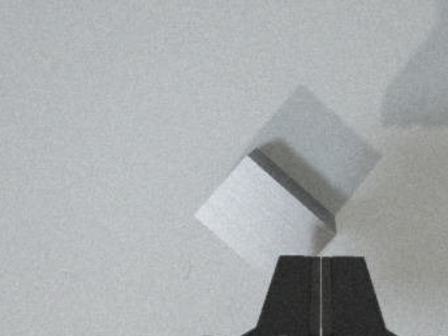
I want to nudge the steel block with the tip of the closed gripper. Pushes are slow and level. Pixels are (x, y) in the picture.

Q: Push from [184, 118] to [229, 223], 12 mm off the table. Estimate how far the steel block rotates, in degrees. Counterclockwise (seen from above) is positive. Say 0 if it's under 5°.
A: 24
